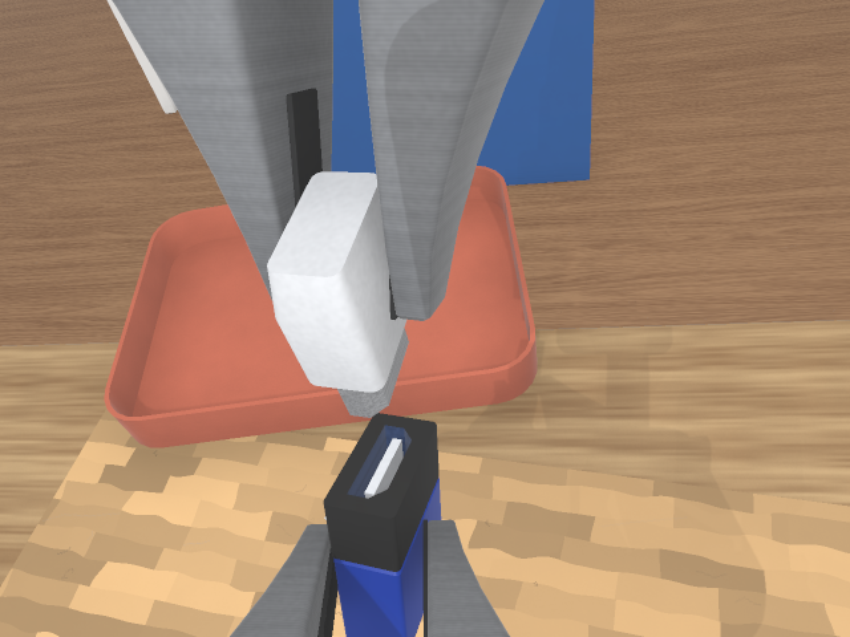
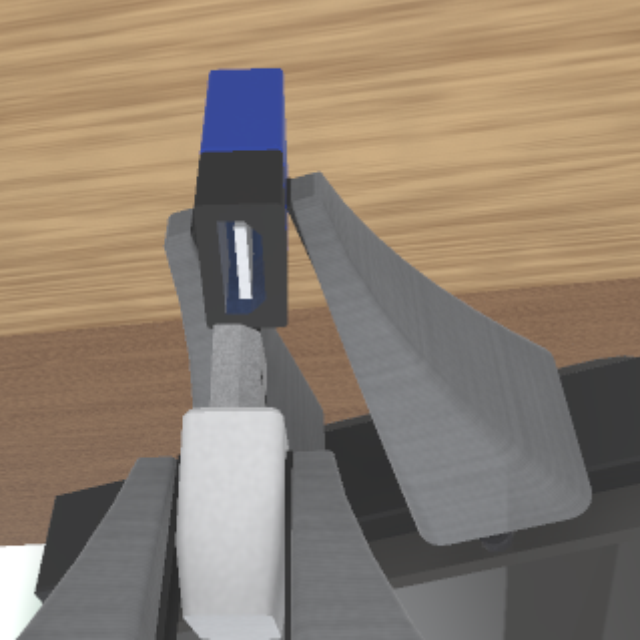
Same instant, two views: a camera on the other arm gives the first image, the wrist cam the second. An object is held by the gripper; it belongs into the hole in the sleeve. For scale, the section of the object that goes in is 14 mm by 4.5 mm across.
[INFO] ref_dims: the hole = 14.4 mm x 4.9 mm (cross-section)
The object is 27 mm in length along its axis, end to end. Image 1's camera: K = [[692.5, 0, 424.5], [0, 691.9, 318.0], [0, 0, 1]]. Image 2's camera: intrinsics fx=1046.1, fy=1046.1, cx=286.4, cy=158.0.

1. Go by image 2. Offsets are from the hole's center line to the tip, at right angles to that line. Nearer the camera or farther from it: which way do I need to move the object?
Farther from it.
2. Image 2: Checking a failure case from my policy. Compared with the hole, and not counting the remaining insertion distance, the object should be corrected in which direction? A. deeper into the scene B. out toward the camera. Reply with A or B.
A
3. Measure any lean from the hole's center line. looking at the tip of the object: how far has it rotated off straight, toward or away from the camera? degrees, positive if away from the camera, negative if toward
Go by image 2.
-21°
